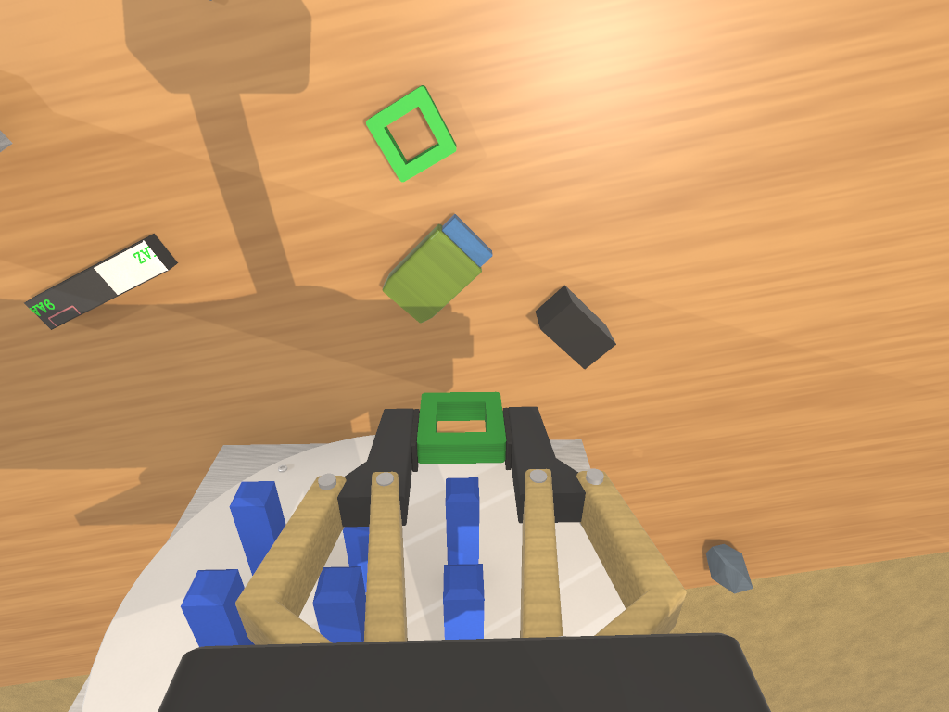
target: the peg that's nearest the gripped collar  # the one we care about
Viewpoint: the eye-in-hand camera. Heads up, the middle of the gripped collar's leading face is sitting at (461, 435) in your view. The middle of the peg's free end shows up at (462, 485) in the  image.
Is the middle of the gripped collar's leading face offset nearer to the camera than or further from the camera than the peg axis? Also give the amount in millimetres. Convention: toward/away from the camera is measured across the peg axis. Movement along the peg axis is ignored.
2 mm nearer
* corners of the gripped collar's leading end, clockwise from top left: (422, 411), (499, 410), (505, 463), (417, 464)
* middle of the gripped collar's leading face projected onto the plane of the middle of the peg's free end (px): (462, 489)
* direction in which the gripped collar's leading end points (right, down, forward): [-0.01, 0.86, 0.51]
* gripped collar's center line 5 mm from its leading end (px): (461, 423)
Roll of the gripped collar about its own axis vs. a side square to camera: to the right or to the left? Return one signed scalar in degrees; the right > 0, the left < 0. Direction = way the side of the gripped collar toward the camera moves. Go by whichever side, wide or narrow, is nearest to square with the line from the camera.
0
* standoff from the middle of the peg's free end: 24 mm
